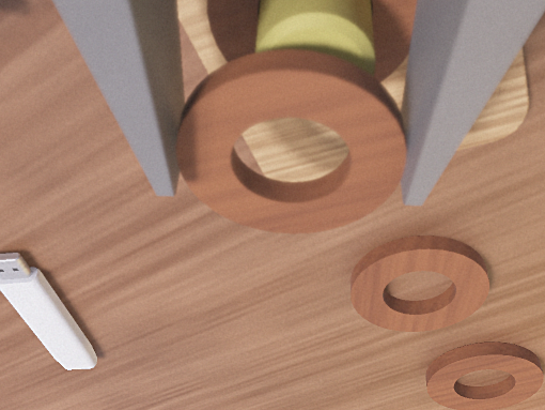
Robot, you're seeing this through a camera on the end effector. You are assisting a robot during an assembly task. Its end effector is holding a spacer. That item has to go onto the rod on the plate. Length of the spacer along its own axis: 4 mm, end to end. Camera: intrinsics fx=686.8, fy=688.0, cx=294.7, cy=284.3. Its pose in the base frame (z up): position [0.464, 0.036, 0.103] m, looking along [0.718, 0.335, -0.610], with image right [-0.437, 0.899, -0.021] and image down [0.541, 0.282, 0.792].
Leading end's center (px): (291,141)
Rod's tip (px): (314,74)
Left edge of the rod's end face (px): (263,72)
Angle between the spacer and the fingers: 94°
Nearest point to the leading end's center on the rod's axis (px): (314,85)
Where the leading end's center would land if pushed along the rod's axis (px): (292,129)
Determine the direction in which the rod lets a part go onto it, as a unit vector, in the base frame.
[0.00, 0.00, -1.00]
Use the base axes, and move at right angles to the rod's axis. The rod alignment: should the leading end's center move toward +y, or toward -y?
-y
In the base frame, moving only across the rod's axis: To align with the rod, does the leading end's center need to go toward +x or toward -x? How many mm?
-x, 10.1 mm
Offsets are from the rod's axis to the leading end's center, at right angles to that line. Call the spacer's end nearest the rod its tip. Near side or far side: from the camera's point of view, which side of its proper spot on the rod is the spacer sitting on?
Far side
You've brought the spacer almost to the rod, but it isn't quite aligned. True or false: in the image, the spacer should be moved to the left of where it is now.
False
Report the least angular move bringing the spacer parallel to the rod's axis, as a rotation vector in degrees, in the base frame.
[1, -4, 0]
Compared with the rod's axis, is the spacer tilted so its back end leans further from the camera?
Yes
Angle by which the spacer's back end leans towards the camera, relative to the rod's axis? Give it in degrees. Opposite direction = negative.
-4
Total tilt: 4°
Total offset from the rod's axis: 10.2 mm
